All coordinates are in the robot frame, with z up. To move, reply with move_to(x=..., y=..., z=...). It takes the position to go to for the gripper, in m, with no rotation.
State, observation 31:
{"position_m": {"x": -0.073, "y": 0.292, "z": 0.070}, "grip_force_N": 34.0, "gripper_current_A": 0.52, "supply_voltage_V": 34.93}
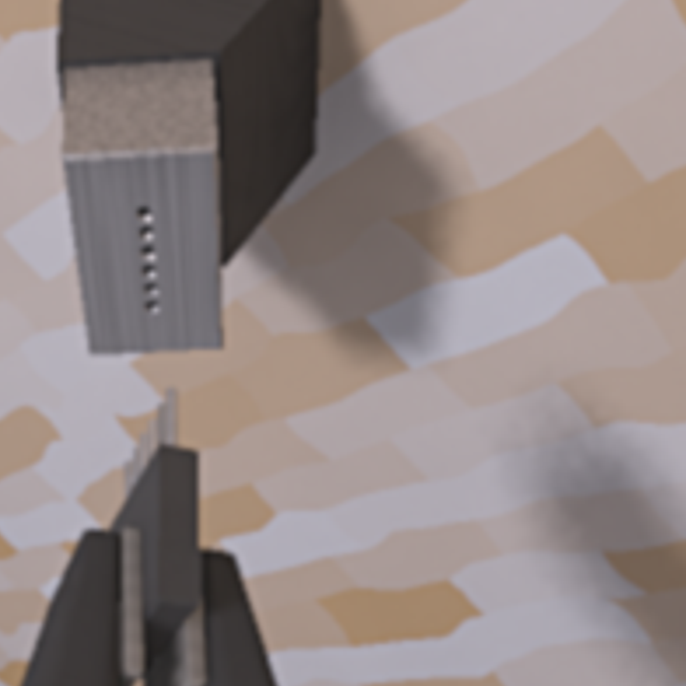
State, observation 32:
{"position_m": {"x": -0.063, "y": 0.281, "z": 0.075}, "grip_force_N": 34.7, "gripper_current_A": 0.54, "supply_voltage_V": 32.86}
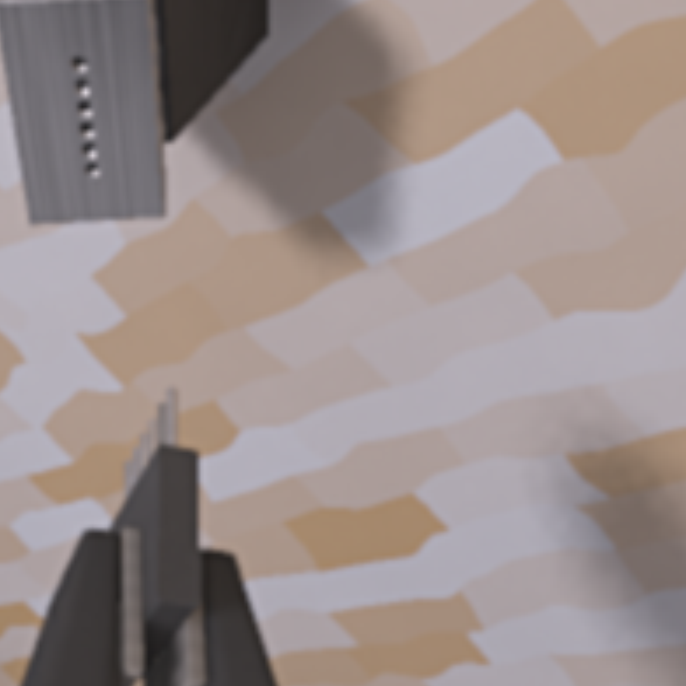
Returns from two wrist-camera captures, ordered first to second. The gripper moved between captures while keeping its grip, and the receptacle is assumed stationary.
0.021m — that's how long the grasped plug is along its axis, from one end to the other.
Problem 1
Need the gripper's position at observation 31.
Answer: {"x": -0.073, "y": 0.292, "z": 0.070}
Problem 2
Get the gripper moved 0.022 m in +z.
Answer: move_to(x=-0.063, y=0.281, z=0.097)
